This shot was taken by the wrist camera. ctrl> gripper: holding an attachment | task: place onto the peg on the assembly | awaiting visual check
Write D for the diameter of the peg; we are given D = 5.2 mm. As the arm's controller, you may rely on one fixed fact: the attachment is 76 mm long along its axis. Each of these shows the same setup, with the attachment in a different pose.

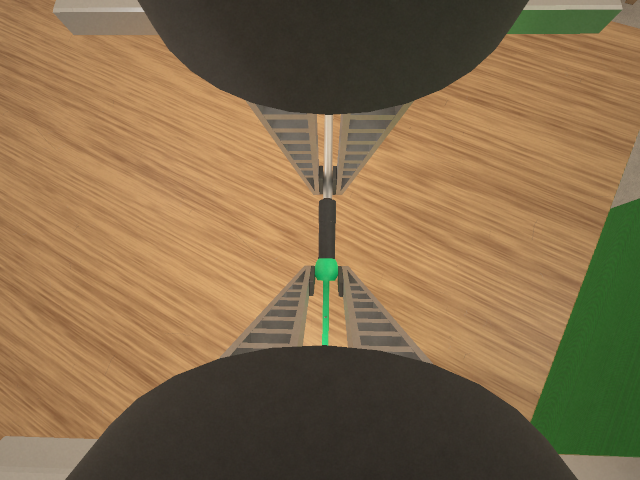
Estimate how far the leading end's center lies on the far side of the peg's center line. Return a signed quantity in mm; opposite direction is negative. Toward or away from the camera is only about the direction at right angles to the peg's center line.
0.0

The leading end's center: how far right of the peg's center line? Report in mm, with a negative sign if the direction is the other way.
0.0

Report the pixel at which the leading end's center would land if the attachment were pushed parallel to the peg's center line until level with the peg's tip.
(327, 199)

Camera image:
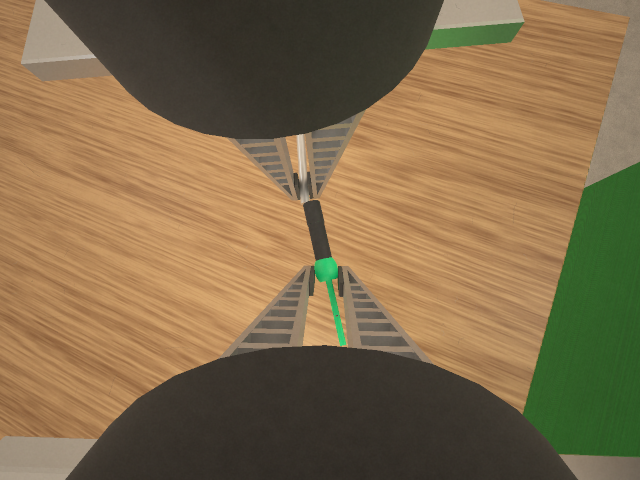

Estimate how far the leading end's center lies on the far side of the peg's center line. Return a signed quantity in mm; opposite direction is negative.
-7.1

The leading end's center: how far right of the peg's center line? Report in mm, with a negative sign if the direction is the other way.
3.5

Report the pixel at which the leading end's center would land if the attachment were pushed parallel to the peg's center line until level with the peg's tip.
(311, 199)
